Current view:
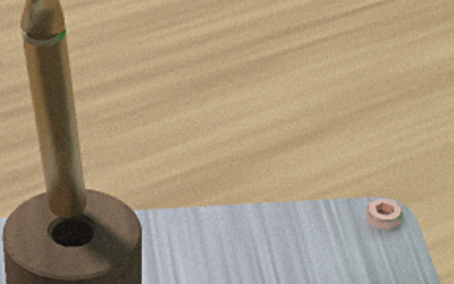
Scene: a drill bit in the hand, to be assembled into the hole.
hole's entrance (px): (72, 230)
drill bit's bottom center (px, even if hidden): (67, 205)
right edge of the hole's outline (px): (93, 229)
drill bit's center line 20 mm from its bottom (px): (53, 104)
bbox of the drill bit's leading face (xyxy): [52, 194, 83, 217]
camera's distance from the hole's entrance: 20.0 cm
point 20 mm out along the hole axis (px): (68, 114)
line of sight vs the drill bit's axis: 41°
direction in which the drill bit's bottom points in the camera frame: [-0.01, 0.63, 0.78]
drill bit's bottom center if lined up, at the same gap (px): (72, 216)
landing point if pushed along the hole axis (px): (68, 219)
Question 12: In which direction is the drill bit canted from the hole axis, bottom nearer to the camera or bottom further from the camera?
further
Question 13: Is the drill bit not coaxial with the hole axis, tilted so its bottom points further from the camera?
yes
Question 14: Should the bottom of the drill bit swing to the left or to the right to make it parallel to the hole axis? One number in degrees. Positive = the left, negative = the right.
4
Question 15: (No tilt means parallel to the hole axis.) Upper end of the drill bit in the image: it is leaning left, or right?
left
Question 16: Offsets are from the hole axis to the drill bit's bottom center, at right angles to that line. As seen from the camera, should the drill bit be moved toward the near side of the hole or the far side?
near
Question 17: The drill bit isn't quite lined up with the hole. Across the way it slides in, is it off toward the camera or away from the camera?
away
